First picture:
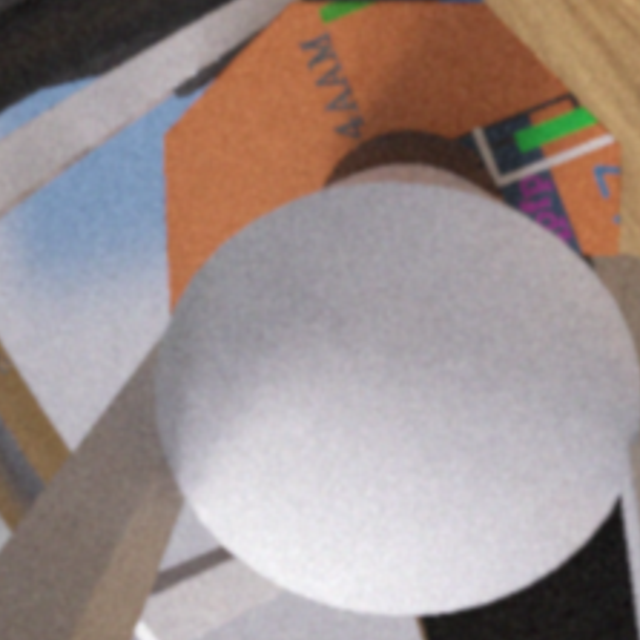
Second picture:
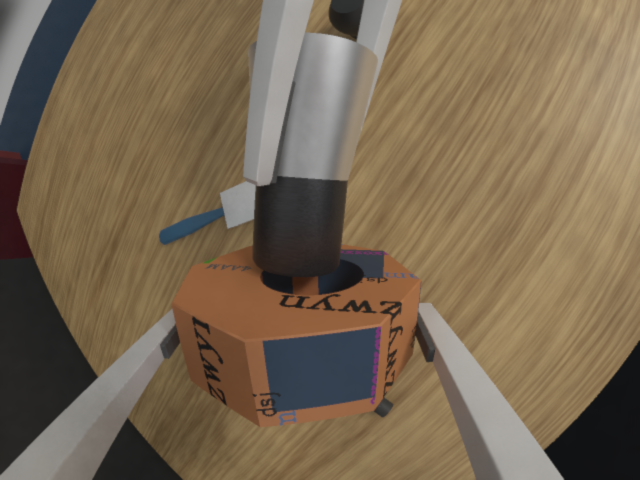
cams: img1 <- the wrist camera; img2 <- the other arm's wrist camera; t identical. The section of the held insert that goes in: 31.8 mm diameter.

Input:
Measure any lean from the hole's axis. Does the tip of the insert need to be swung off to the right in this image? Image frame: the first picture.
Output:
Yes.
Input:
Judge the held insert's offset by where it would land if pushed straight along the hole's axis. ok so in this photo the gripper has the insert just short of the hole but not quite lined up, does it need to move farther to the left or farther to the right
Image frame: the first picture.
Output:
farther to the left
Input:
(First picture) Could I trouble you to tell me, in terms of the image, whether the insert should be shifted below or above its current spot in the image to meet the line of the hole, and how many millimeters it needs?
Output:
Below, 8 mm
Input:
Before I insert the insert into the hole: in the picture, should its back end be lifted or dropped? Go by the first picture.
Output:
Lifted
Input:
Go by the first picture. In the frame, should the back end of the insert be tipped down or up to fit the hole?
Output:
up
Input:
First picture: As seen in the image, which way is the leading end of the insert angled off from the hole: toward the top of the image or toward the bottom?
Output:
top
